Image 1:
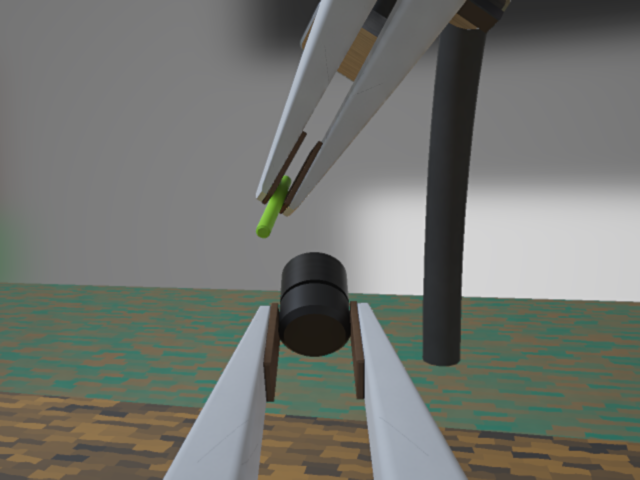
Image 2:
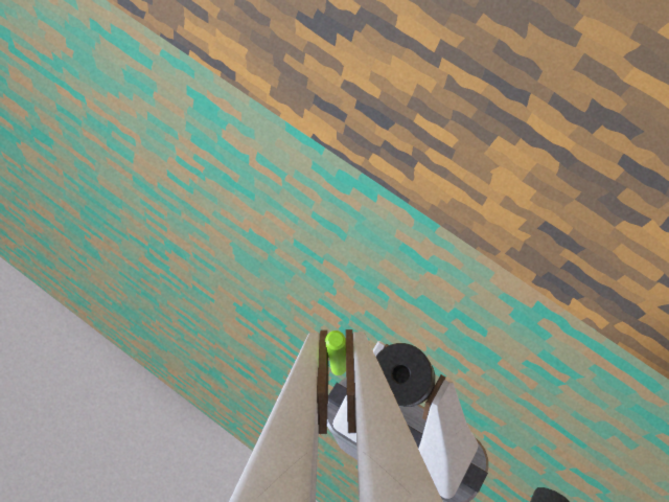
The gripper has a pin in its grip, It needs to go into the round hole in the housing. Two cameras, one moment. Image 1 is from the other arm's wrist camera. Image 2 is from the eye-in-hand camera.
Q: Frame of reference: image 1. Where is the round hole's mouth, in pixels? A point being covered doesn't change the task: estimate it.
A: [314, 276]
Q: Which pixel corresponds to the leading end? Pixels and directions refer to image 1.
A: [262, 232]
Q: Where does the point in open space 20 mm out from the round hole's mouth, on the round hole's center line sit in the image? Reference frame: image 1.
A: [313, 237]
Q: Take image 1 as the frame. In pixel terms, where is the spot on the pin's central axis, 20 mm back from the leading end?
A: [274, 206]
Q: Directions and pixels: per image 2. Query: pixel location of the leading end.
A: [338, 368]
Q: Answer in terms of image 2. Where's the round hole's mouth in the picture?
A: [400, 373]
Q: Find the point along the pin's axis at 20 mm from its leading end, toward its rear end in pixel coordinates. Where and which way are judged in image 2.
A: [337, 356]
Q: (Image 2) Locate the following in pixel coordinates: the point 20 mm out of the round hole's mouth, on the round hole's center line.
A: [393, 369]
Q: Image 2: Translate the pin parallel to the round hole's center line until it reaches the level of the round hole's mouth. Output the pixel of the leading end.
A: [346, 371]
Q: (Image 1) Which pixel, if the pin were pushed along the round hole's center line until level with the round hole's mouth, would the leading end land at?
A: [259, 257]
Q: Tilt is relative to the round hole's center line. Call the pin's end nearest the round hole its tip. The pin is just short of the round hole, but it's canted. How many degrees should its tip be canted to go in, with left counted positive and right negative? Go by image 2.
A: -11°
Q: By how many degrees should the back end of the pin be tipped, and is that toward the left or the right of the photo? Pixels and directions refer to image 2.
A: 11°, toward the left.
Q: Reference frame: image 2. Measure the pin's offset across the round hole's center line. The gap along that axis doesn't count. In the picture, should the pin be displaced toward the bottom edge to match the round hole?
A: Yes
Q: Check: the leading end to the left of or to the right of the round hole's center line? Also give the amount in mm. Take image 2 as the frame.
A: 17.3 mm left
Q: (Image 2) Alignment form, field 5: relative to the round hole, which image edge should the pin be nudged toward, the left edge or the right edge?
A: Right edge
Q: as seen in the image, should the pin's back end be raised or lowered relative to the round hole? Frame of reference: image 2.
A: it should be lowered.
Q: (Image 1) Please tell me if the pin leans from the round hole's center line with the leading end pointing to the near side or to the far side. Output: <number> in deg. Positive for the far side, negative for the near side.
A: -8
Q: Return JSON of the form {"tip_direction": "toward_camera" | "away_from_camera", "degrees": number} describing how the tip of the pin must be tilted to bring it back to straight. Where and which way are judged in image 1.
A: {"tip_direction": "away_from_camera", "degrees": 8}
